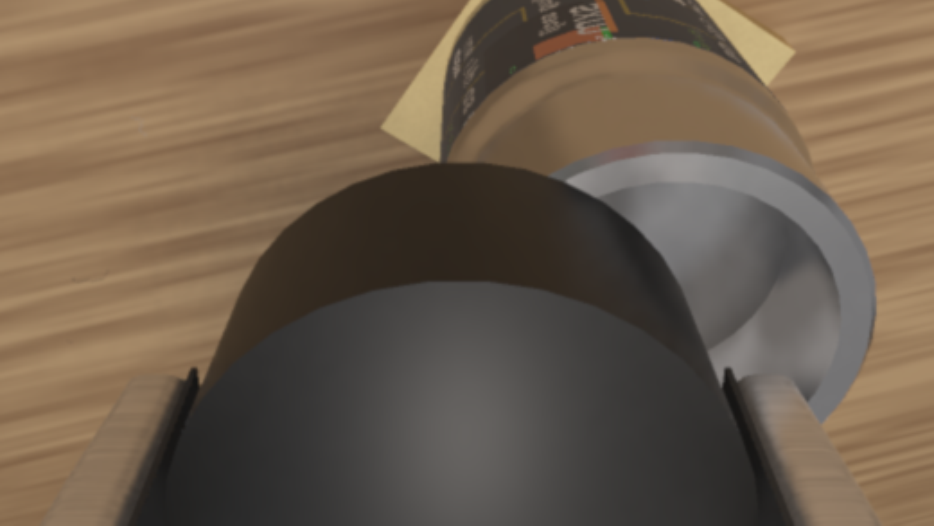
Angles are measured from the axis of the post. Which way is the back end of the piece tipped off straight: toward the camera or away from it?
The back end is tipped toward the camera.
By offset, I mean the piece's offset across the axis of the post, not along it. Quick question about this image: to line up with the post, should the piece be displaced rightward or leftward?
It should be displaced rightward.
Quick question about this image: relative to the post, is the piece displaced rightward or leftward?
It's displaced leftward.
